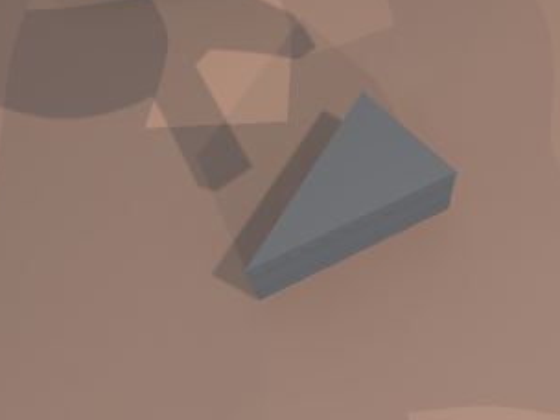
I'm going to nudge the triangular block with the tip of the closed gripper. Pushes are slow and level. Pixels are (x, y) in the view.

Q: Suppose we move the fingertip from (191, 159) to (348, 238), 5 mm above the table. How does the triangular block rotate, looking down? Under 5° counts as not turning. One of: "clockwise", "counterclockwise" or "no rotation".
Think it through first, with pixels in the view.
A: In the view, it goes mostly right.
The center of mass is at (358, 193). Projected to the push's height, it's at (359, 202).
The push's line passes below the center of mass.
Pushing right, below the center of mass, turns it counterclockwise.
Answer: counterclockwise
